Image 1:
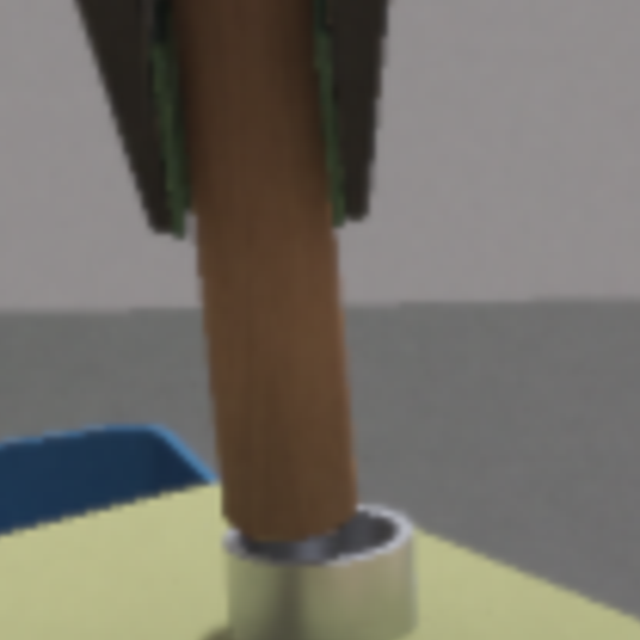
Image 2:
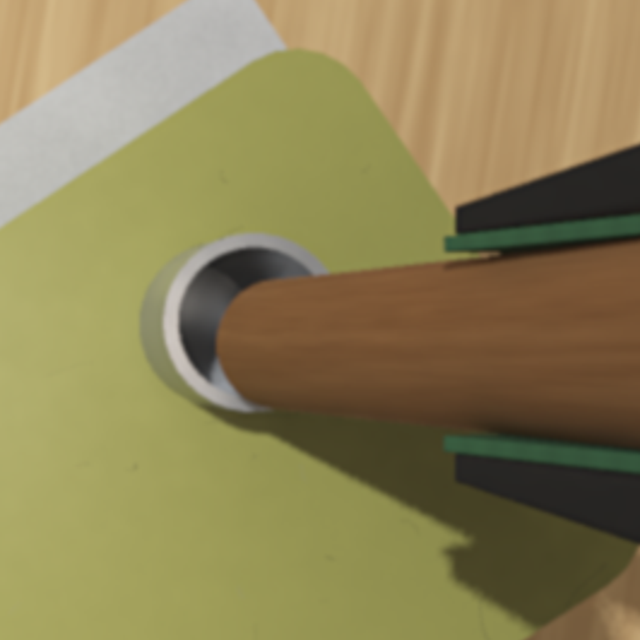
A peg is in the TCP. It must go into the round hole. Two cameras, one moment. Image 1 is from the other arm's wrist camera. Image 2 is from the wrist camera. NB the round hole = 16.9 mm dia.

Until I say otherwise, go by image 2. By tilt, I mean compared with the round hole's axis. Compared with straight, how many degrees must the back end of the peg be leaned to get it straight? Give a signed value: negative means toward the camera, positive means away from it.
-7°
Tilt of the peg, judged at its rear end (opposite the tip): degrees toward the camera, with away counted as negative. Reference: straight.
-7°
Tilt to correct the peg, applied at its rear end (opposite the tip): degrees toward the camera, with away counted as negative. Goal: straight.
7°
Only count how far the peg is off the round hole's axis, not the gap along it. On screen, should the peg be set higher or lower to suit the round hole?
higher
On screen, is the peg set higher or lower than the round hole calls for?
lower
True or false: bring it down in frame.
False
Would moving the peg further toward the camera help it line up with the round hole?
Yes
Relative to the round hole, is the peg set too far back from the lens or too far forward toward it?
Too far back from the lens, 1 mm.
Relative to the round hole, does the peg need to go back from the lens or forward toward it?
Forward toward the lens, 1 mm.
